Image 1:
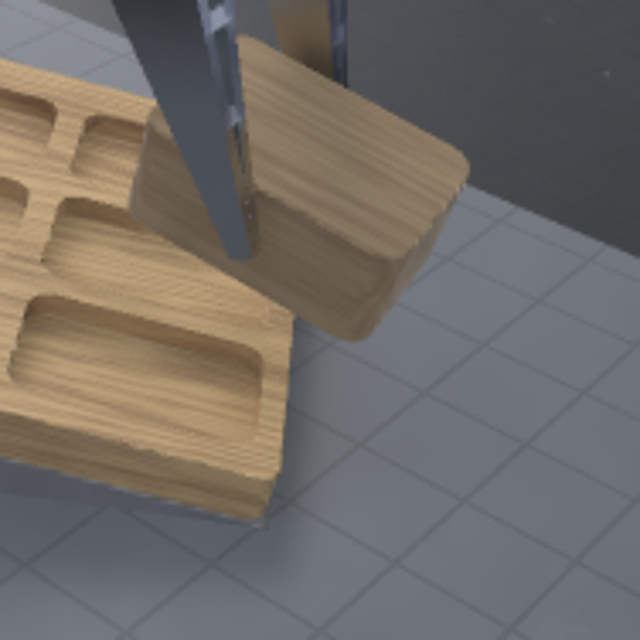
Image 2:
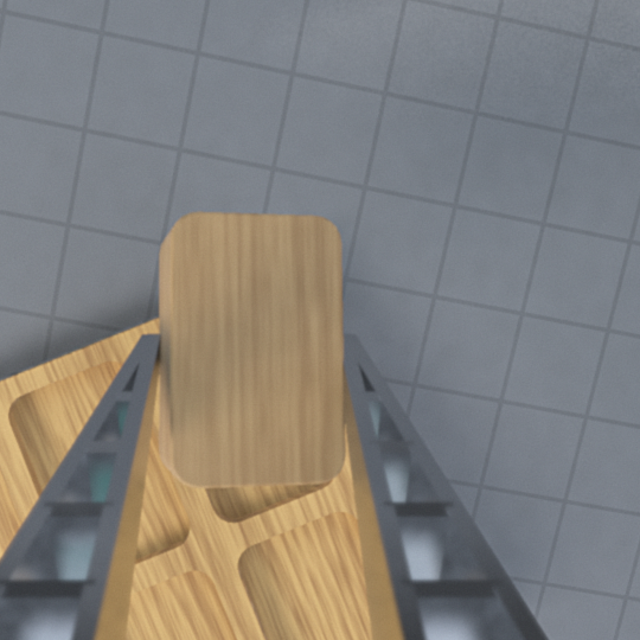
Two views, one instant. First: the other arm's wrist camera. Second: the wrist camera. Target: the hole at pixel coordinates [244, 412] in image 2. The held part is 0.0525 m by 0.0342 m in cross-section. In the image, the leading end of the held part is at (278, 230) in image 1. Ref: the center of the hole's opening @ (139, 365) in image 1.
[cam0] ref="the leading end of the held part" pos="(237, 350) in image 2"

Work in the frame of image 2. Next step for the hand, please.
Swing the held part's tail end 12° left and 4° down in the image, pivoting on its leading end. Turn it 22° counterclockwise, as seen from its tail end. Shift the held part 1.4 mm right and 18.6 mm down in the image. Then guide it straight in.
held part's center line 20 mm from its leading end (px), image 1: (308, 149)
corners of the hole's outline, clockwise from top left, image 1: (31, 288), (266, 349), (255, 449), (2, 383)
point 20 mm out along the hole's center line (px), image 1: (162, 288)
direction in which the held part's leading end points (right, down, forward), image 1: [-0.14, 0.51, 0.85]
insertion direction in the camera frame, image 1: [-0.19, 0.67, 0.72]
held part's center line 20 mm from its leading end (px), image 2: (257, 348)
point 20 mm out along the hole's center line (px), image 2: (244, 422)
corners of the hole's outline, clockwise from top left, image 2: (147, 344), (268, 296), (342, 480), (221, 529)
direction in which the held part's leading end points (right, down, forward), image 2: [-0.20, 0.09, 0.97]
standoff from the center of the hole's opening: 42.7 mm
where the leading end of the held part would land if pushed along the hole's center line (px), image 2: (239, 343)
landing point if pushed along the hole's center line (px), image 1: (218, 403)

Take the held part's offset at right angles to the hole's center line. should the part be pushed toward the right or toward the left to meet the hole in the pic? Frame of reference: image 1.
toward the left
